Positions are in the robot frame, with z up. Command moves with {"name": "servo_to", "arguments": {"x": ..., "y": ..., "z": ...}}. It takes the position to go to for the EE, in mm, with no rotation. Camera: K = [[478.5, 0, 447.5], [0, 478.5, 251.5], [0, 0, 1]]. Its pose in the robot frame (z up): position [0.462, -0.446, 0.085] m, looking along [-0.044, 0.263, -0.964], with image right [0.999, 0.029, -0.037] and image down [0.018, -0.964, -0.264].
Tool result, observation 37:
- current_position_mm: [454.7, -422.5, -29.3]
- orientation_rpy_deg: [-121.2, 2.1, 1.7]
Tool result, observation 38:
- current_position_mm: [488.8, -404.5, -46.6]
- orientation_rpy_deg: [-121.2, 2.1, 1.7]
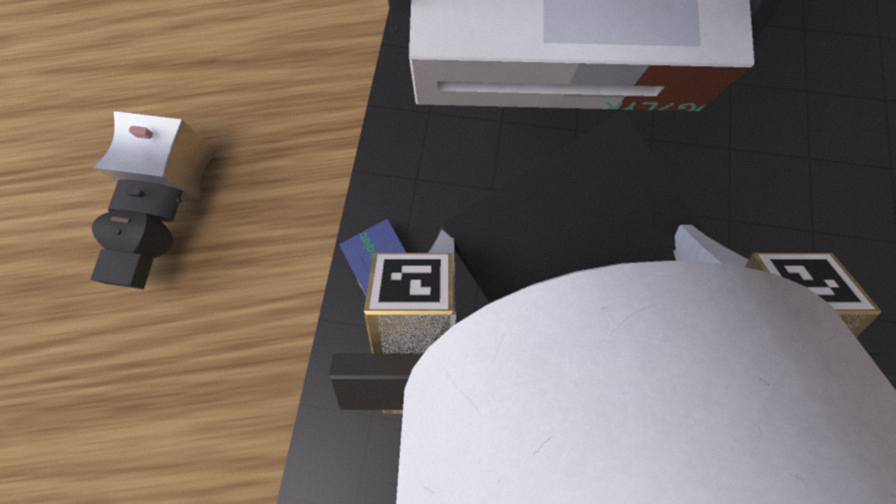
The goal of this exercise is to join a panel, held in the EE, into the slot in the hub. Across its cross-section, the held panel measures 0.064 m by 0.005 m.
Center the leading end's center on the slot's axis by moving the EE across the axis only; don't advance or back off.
{"name": "servo_to", "arguments": {"x": 493.2, "y": -404.5, "z": -46.8}}
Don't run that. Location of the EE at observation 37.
[454.7, -422.5, -29.3]
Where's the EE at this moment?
[488.8, -404.5, -46.6]
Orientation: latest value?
[-121.2, 2.1, 1.7]
